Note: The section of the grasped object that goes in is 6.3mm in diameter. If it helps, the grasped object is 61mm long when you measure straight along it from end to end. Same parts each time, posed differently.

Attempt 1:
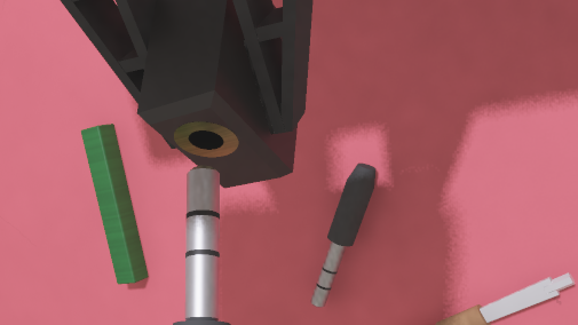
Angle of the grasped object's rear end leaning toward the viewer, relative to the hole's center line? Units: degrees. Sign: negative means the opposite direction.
-7
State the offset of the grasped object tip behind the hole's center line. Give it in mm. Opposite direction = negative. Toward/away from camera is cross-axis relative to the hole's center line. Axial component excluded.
1.5
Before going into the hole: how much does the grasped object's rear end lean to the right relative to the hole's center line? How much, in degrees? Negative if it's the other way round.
7
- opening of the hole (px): (206, 140)

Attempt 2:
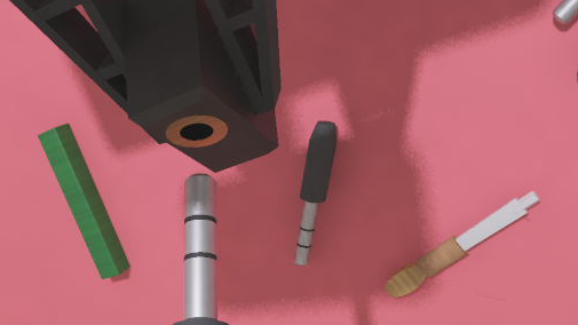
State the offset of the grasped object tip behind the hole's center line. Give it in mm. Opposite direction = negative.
0.0
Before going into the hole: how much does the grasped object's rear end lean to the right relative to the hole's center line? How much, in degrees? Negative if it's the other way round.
-4
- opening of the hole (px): (196, 131)

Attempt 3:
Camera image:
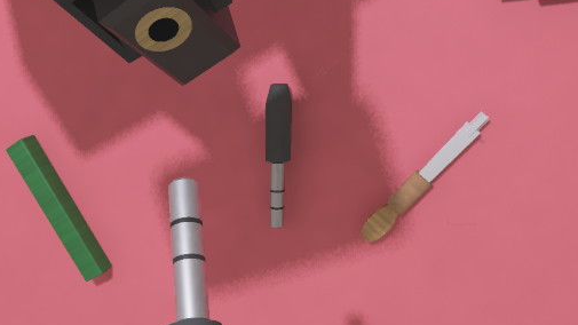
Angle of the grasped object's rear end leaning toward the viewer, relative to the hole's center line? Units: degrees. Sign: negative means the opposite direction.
-2
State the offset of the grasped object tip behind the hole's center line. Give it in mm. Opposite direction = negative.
1.2
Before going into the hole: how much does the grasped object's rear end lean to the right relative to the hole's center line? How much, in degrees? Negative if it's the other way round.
-9
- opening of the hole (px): (163, 30)

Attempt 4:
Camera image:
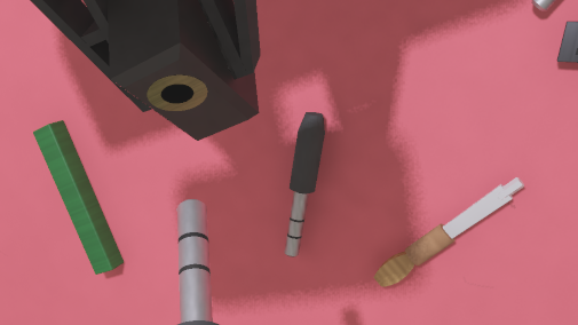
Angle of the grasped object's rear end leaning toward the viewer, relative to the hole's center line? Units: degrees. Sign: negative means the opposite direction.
11
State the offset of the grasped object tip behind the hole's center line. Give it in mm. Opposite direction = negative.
9.6
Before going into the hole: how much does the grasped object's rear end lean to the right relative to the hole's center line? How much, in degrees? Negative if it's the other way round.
-2
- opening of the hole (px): (177, 93)

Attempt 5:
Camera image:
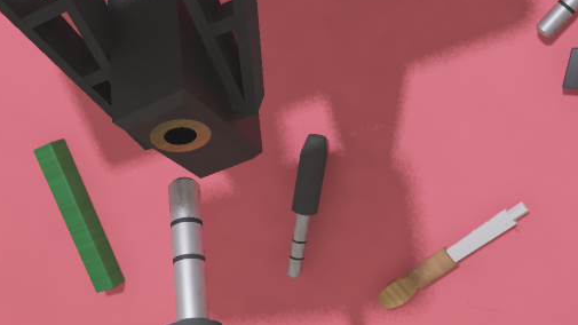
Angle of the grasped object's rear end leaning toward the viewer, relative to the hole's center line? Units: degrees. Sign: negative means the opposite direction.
0
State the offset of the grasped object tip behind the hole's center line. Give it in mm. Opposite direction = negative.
0.0
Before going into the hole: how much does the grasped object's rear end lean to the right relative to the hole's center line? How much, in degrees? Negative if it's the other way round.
0
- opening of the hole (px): (180, 136)

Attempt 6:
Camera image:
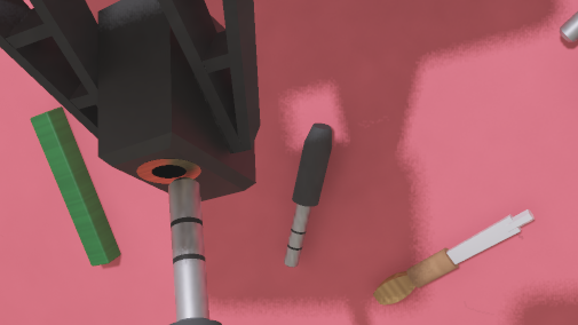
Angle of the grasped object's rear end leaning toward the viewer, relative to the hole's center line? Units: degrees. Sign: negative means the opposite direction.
6
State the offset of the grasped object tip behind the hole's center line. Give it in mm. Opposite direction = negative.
3.1
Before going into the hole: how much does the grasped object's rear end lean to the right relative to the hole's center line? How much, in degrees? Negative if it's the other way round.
2
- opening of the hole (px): (168, 171)

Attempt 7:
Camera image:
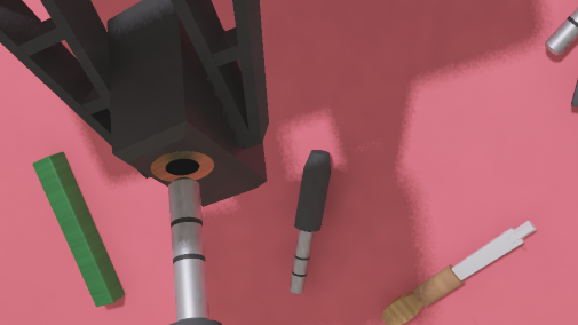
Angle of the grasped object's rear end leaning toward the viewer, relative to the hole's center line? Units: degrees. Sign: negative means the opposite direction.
0
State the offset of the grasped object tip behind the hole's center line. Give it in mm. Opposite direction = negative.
2.1
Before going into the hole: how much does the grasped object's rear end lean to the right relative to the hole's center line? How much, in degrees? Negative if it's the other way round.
0
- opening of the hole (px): (182, 167)
